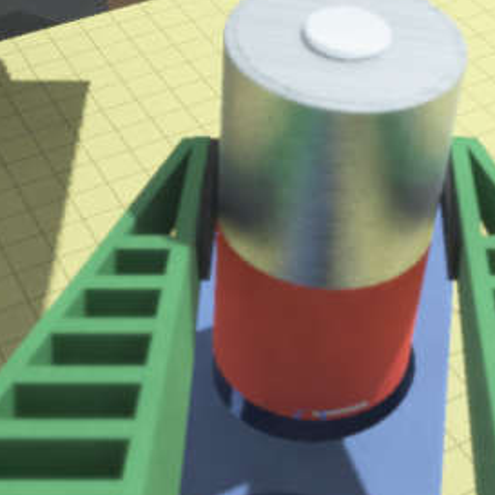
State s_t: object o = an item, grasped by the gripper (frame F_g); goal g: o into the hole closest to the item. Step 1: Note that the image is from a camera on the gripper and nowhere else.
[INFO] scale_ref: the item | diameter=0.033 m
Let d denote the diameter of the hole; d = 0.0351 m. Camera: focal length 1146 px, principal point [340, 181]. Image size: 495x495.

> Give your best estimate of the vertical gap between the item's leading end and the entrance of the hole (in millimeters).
6 mm

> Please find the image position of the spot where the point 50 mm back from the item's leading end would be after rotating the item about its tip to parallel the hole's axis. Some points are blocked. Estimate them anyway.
[305, 99]

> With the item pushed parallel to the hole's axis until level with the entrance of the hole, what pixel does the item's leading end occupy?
[311, 365]

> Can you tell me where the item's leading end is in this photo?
[311, 342]

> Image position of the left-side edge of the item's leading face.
[212, 339]

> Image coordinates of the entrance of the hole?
[313, 359]

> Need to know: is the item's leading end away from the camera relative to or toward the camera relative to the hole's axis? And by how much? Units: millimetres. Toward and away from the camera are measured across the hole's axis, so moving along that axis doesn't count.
Toward, 1 mm

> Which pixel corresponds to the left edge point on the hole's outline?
[212, 362]

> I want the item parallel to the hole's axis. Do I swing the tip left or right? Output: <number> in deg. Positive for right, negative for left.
5

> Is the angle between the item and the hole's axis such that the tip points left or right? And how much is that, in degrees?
Left, 5°

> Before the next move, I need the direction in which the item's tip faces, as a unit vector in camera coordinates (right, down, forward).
[-0.10, 0.76, 0.64]
